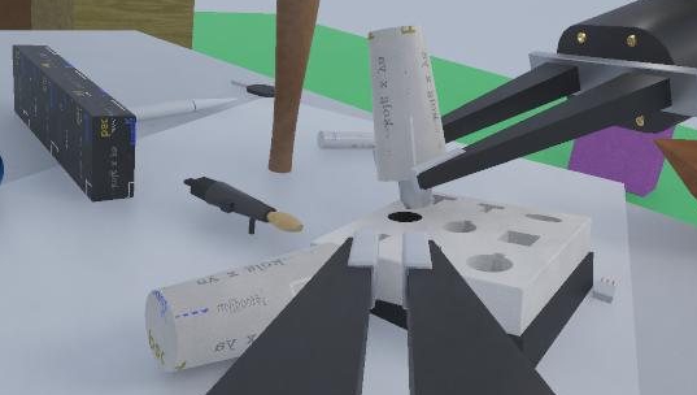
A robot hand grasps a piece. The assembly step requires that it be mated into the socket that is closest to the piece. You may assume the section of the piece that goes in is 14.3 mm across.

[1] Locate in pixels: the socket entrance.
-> x=404, y=216

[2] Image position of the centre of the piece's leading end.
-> x=417, y=206

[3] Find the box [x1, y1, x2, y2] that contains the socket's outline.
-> [387, 211, 422, 222]

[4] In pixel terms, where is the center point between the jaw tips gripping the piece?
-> x=395, y=170

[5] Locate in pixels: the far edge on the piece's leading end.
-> x=417, y=204

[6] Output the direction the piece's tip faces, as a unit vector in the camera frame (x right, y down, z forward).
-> [0.12, 0.98, 0.13]

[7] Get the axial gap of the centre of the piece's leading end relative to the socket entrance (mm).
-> 5 mm

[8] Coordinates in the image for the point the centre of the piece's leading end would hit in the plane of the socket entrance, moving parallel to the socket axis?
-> x=417, y=218

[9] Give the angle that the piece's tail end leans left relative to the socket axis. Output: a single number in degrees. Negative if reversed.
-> 8.2

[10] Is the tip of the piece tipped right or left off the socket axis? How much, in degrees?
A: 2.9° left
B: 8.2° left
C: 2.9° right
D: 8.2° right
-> D

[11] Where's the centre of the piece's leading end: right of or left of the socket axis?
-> right

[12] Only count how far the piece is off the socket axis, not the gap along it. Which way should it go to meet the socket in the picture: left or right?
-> Left

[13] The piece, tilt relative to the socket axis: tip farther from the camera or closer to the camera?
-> closer
